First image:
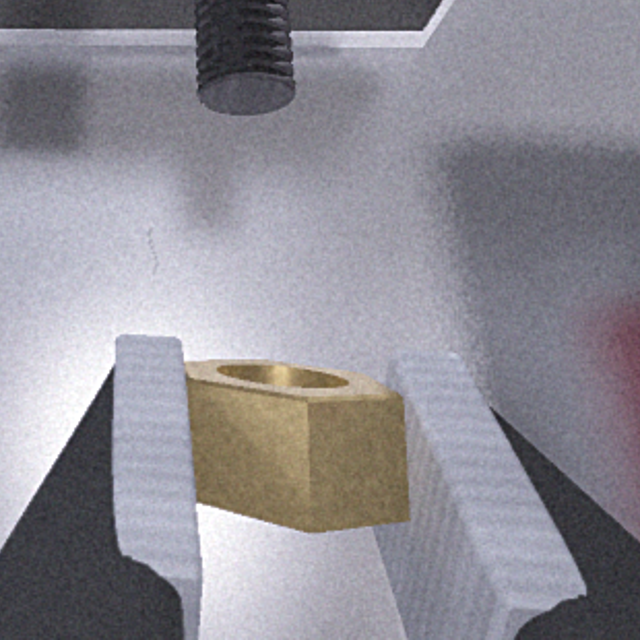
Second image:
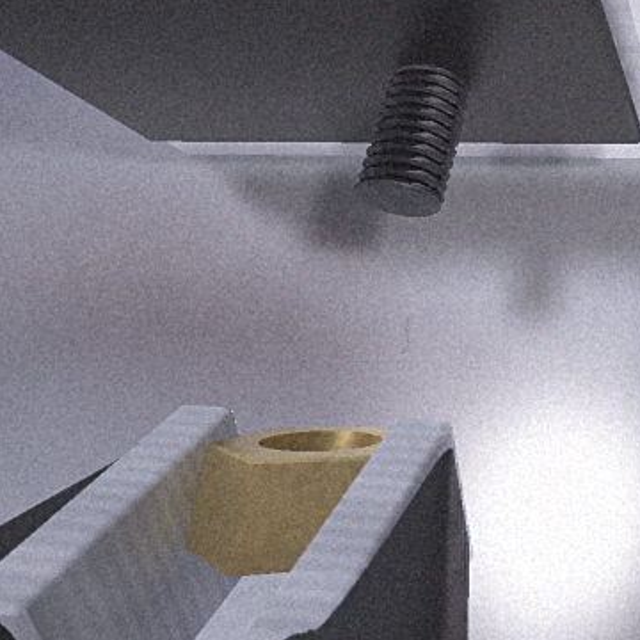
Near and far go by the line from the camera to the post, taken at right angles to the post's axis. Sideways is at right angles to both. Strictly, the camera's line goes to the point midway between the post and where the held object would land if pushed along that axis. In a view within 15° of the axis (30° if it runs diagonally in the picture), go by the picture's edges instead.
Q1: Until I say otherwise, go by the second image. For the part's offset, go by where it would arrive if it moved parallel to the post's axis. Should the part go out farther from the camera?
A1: Yes

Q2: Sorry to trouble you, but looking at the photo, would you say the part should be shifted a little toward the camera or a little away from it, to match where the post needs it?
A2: away

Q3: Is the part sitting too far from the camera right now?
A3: No

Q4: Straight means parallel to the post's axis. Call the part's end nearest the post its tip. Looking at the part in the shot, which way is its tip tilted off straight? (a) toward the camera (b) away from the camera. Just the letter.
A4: a

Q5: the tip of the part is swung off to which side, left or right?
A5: left

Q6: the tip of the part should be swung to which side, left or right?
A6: right

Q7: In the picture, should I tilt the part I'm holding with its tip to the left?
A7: No
